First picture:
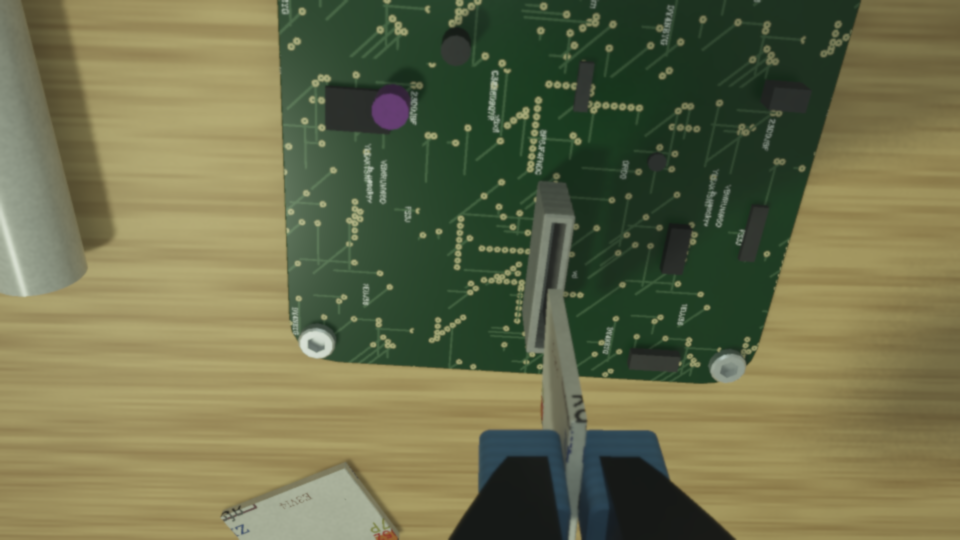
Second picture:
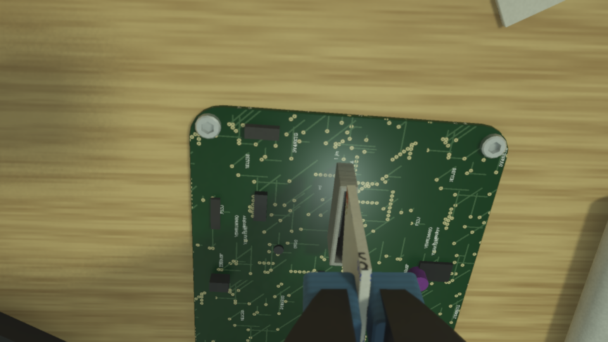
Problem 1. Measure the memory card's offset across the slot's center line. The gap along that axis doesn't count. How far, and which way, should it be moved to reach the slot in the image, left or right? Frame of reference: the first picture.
1.6 mm right

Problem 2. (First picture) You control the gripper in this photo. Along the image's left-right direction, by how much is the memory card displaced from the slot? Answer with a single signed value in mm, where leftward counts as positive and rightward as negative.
+1.6 mm

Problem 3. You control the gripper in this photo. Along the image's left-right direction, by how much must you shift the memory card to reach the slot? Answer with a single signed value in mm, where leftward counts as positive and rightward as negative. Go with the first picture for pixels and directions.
-1.6 mm

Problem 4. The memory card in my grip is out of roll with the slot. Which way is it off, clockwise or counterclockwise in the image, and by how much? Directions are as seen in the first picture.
Counterclockwise, by 4°.

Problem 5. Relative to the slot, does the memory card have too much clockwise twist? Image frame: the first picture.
No.

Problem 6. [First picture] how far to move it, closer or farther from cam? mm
closer, 6.9 mm
